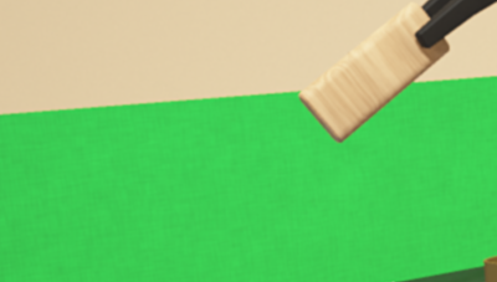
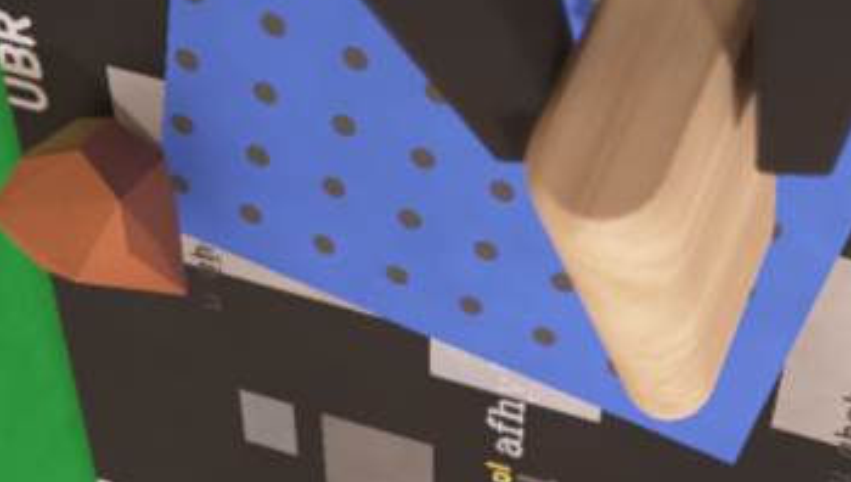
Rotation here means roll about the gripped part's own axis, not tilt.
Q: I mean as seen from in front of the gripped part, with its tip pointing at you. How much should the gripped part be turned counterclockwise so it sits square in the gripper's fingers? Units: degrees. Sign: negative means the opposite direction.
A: -18
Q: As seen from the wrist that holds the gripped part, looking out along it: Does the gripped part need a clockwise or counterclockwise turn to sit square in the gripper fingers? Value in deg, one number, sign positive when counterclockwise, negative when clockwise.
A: +18
